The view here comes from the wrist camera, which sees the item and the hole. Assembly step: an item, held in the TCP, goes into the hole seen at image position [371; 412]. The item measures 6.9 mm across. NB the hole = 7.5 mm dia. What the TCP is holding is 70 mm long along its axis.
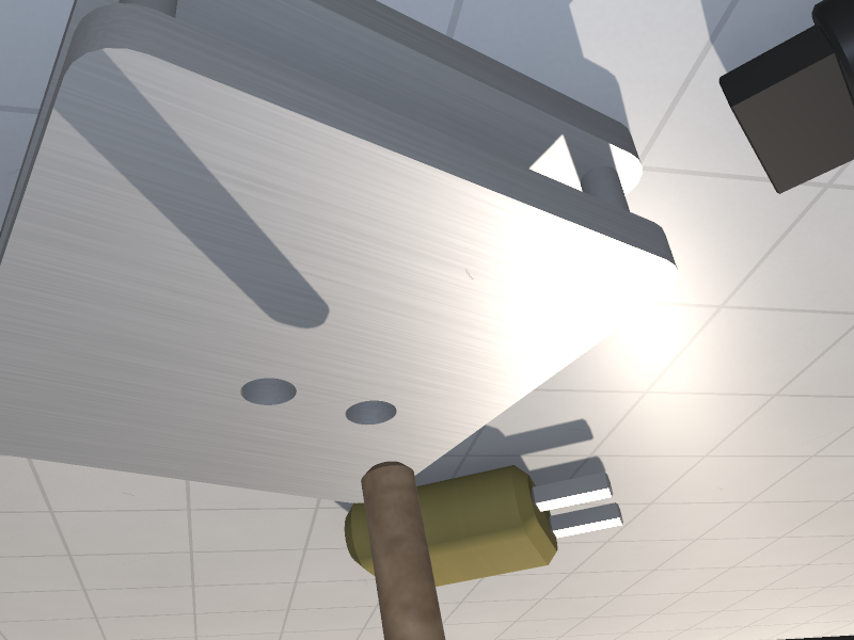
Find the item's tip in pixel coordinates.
(386, 469)

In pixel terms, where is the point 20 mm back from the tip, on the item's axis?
(412, 627)

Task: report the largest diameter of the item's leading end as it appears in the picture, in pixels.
36 px

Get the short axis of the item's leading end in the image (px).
15 px

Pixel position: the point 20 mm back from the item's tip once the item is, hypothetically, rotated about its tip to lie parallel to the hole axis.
(398, 629)

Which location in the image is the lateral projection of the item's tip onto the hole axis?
(376, 491)

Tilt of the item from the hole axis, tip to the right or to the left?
left

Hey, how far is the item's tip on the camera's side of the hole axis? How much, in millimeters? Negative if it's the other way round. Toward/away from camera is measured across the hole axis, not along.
7.2

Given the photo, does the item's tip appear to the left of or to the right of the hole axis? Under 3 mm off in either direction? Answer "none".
none

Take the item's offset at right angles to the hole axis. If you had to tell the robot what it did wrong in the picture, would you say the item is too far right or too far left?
I'd say it's too far right.
